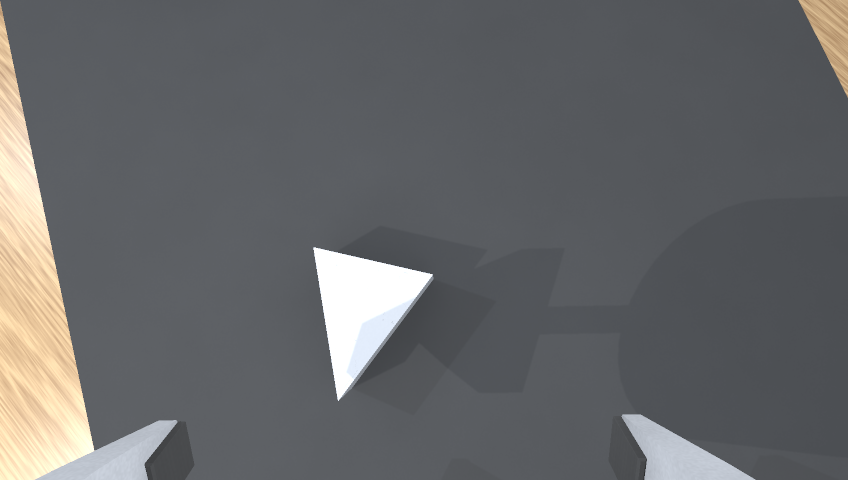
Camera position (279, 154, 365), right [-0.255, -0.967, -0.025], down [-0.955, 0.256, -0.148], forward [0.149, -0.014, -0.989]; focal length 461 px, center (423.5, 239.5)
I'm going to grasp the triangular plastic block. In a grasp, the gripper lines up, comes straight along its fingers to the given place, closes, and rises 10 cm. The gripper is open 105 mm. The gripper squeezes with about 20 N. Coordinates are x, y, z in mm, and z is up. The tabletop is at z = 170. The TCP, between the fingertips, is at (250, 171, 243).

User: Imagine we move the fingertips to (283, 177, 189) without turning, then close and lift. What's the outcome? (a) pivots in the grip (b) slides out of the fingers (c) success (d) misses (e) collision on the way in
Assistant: c

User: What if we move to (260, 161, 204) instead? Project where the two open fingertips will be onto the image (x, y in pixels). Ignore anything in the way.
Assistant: (275, 371) and (586, 366)

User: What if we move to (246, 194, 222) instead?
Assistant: (155, 456) and (511, 452)

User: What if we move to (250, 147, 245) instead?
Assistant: (284, 419) and (708, 414)

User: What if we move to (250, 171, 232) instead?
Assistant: (212, 430) and (594, 426)
